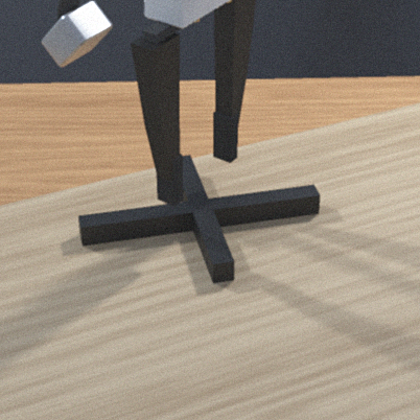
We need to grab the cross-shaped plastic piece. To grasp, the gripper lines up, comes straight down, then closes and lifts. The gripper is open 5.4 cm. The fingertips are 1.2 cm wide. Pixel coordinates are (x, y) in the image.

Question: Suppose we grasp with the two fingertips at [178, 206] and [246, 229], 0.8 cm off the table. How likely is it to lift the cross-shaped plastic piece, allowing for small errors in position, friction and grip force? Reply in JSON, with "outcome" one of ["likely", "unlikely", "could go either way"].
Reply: {"outcome": "could go either way"}
